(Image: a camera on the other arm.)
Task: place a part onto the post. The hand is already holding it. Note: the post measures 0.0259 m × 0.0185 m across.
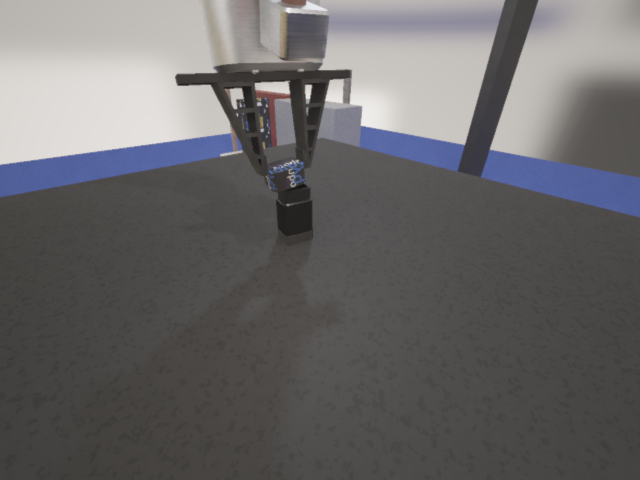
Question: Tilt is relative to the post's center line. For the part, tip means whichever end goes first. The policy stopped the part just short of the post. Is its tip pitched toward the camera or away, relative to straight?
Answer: Its tip is pitched away from the camera.
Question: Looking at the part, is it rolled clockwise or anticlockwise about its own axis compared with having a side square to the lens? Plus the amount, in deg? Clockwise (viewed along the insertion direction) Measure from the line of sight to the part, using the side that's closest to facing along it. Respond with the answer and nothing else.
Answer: anticlockwise, 23°
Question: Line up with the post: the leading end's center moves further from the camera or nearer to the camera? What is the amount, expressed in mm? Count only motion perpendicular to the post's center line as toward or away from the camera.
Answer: Can't tell exactly from this view: probably between 6.0 mm nearer and 5.0 mm further. I'd look again from closer, or from another side.
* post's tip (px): [293, 186]
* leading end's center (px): [285, 183]
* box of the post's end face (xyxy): [276, 180, 311, 192]
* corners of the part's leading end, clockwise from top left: [263, 183], [294, 173], [307, 182], [275, 193]
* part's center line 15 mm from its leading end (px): [282, 166]
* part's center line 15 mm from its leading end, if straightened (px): [284, 166]
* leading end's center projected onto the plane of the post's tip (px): [285, 187]
